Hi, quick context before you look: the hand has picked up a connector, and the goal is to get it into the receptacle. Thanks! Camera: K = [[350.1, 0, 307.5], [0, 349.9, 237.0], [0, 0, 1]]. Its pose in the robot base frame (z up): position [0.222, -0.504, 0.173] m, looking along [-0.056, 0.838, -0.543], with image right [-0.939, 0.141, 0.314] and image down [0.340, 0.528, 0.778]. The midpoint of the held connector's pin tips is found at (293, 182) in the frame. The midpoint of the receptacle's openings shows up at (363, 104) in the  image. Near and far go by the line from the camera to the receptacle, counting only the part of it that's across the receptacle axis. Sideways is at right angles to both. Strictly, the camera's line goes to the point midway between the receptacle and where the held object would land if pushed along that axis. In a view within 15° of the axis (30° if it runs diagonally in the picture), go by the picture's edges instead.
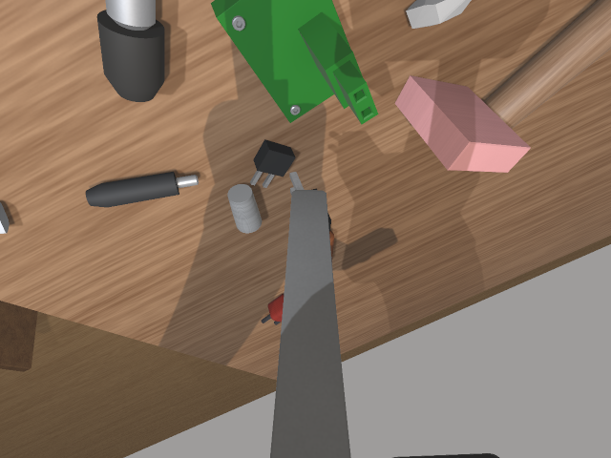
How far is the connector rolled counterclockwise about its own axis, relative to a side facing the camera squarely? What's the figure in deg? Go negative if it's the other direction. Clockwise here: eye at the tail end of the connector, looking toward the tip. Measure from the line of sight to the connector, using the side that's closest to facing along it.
-15
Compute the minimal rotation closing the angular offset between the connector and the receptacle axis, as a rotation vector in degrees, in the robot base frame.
[0, 0, 0]
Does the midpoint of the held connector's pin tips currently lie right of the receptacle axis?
No
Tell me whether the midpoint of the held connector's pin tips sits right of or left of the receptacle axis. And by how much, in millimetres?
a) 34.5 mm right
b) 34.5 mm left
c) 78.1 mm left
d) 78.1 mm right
b
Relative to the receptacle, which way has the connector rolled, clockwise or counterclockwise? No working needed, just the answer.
Clockwise
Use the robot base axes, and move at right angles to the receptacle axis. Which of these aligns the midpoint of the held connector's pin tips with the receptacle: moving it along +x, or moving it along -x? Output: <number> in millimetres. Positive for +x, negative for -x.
-29.8
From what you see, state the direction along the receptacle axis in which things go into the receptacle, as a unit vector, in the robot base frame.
[0.00, 0.00, -1.00]
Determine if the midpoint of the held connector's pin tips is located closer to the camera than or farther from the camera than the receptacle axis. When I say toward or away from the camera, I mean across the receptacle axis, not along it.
Farther
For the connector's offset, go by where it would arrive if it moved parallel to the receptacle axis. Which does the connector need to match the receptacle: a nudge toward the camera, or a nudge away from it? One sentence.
It needs a nudge toward the camera.
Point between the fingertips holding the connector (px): (308, 214)
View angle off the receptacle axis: 43°
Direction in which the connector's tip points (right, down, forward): [-0.31, -0.78, 0.54]
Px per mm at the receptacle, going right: 3.1
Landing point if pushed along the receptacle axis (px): (291, 178)
